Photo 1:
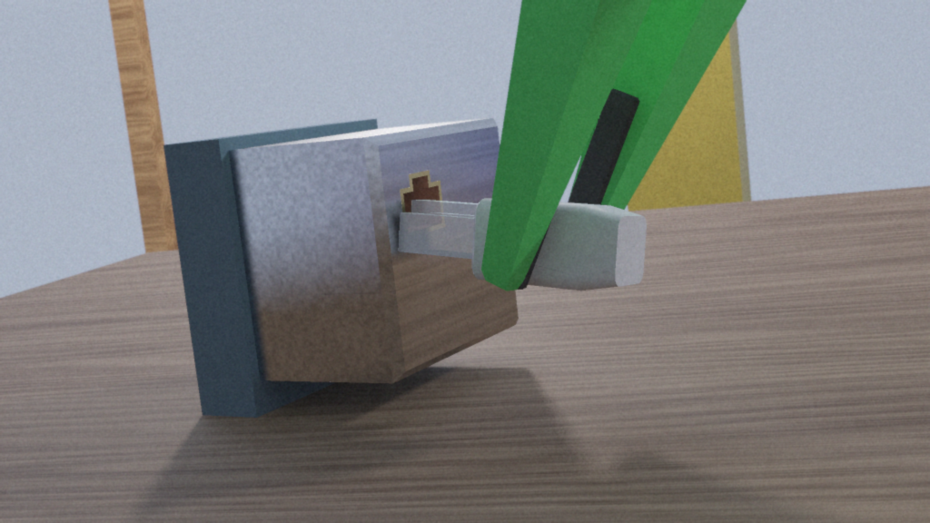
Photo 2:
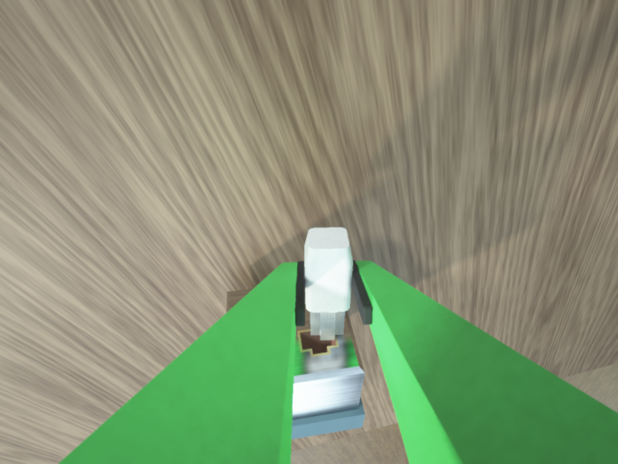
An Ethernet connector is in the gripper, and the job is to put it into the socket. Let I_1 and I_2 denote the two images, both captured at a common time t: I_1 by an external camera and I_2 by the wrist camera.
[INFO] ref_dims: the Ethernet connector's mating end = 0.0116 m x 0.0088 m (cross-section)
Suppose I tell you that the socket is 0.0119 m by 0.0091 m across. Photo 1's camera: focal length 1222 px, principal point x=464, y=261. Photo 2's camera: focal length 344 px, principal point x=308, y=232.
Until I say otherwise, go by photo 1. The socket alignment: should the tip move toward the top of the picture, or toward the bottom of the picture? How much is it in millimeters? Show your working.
Tip at x=416, y=231, socket at x=423, y=208
Gap along the axis ≈ 0.5 mm
Pushed straight in, it lands at x=414, y=231
Its miss has a component of 22.2 px toward the bottom of the picture
Scale that way ≈ 5.74 px/mm
Offset = 22.2 / 5.74 = 3.9 mm
Answer: 3.9 mm up
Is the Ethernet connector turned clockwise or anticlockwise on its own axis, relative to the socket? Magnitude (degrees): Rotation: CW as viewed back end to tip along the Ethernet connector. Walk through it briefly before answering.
Across its tip, its midline runs from x=415, y=256 to x=418, y=206
Matched to the socket, that would run from x=417, y=256 to x=416, y=206
So it's rolled about 8° clockwise
Answer: 8 degrees clockwise
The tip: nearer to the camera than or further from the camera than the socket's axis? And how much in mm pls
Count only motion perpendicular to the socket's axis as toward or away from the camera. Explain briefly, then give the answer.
Photo 1: tip at x=416, y=231, socket at x=423, y=208
Photo 2: tip at x=326, y=328, socket at x=317, y=338
Let g be the gap along the axis, d the offset away from photo 1's camera, and s the offset downward in photo 1
s ≈ 3.9 mm
In photo 1 it looks -1.4 mm out along the axis: 0.85 g + 0.53 d - 0.01 s = -1.4
In photo 2 it looks 3.1 mm across the axis (right is positive): -1.0 d - 0.06 s = 3.1
Solving: g = 0.5 mm, d = -3.3 mm
Answer: 3.3 mm nearer
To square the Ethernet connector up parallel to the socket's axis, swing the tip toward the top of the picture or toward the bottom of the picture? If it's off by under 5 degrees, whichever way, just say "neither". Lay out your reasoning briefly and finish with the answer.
Tip at x=416, y=231
30 mm back along its center line: x=574, y=245
If it were straight, that would be at x=574, y=223
The difference has a component of 22.1 px toward the bottom of the picture
At about 6.22 px/mm, that's 22.1 / 6.22 = 3.6 mm
Its back end leans asin(3.6 / 30) = 7° that way, so its tip points toward the top of the picture
Answer: down
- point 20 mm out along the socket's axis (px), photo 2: x=317, y=303
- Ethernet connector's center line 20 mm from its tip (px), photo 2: x=327, y=287
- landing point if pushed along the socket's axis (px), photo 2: x=326, y=328
